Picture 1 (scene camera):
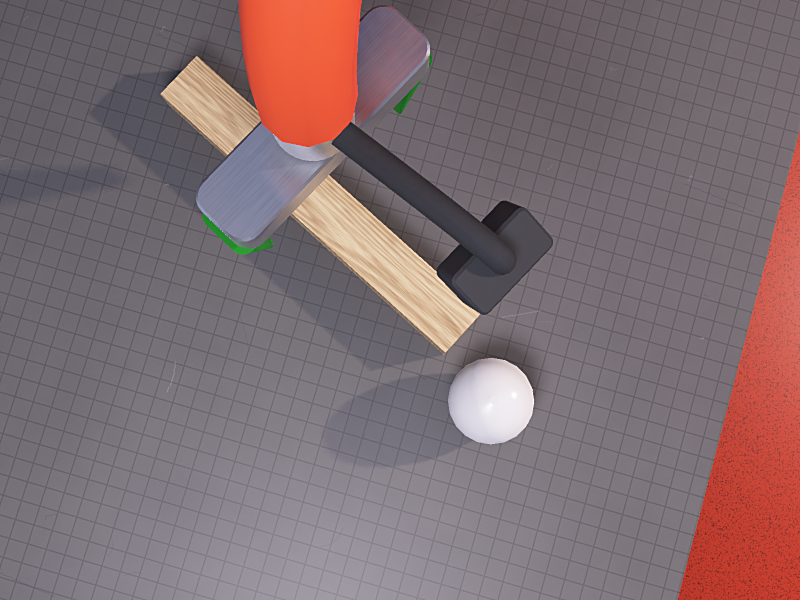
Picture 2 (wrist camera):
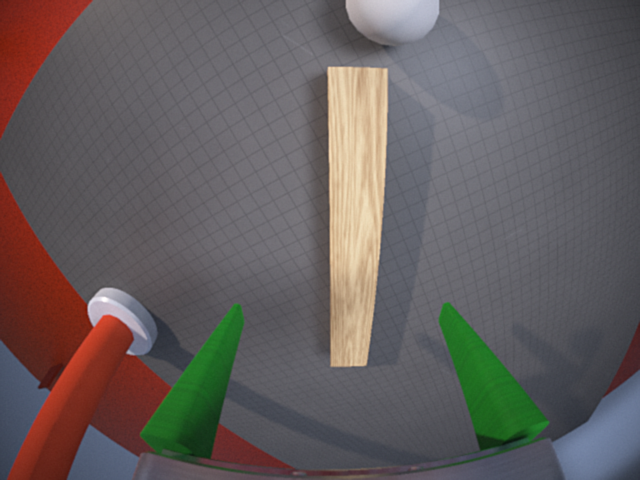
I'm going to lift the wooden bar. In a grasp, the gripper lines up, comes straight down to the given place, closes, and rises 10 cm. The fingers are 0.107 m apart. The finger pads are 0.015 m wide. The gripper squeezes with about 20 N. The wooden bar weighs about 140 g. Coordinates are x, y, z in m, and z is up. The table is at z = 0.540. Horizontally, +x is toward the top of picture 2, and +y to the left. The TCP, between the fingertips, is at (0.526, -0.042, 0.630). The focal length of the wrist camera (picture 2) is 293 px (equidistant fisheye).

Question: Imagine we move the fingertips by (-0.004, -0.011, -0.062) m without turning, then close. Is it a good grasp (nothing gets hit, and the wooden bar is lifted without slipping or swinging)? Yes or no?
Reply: No

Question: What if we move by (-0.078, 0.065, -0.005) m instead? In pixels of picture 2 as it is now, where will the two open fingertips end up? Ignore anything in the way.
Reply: (182, 376) and (321, 388)

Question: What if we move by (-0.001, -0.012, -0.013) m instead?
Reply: (269, 300) and (452, 297)
